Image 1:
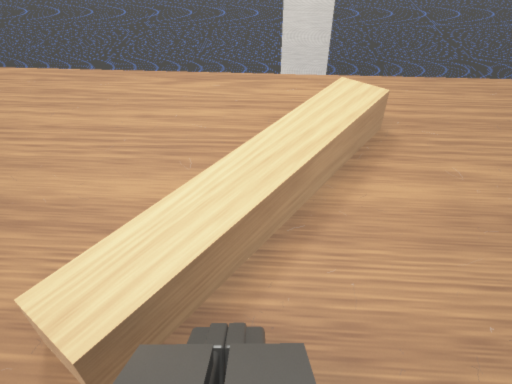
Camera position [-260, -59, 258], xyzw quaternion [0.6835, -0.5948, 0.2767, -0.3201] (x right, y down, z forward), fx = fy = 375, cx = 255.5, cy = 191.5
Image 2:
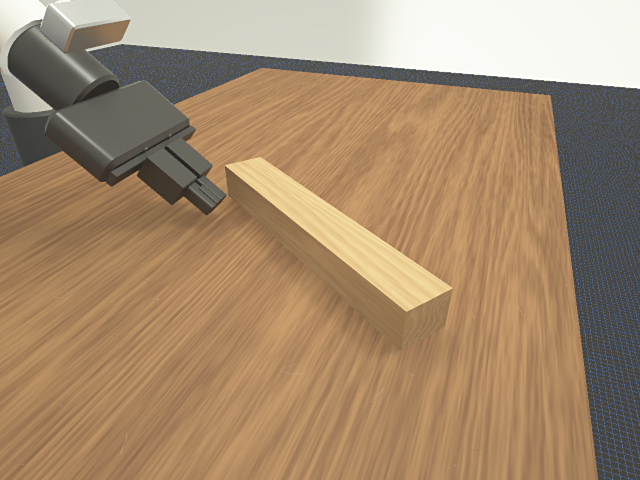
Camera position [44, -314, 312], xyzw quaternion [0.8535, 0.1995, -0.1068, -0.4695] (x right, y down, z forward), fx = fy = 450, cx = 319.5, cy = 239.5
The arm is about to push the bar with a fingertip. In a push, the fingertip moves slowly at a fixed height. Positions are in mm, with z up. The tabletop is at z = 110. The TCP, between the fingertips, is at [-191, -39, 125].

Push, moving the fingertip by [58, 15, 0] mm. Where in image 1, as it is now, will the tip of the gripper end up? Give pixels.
[221, 228]

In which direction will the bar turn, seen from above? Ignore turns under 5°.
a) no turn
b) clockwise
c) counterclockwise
b
